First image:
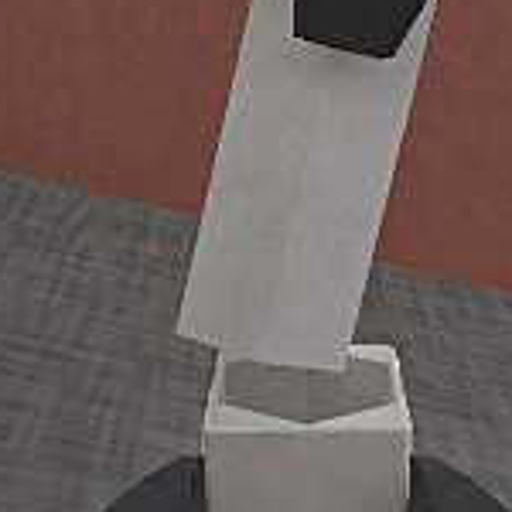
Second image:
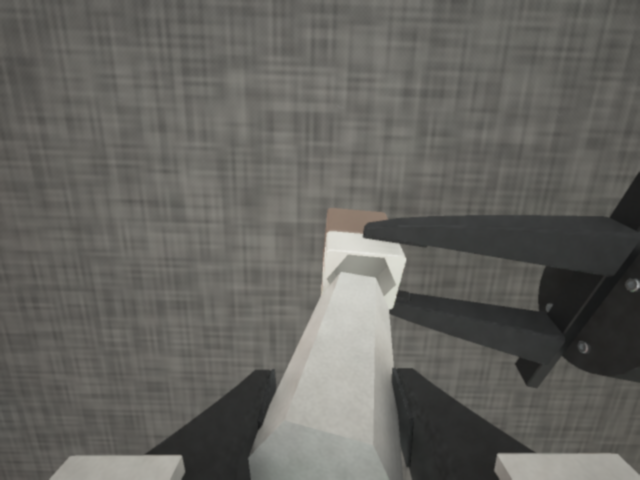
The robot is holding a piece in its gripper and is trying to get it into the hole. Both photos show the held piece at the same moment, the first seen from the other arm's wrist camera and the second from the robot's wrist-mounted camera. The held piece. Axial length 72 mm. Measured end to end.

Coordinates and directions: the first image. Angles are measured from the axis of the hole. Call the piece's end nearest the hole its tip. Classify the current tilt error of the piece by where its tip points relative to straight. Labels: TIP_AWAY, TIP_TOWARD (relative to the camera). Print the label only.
TIP_TOWARD

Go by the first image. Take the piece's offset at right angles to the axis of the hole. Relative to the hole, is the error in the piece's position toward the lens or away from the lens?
Away from the lens

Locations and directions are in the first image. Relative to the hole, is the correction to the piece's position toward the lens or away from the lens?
Toward the lens

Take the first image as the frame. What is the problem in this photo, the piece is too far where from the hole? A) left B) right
A

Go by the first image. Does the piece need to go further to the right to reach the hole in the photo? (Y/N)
Y

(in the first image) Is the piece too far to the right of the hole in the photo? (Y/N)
N

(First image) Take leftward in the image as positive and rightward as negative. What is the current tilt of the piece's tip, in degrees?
14°

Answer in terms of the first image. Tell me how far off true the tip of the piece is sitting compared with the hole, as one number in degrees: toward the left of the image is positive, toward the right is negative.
14°
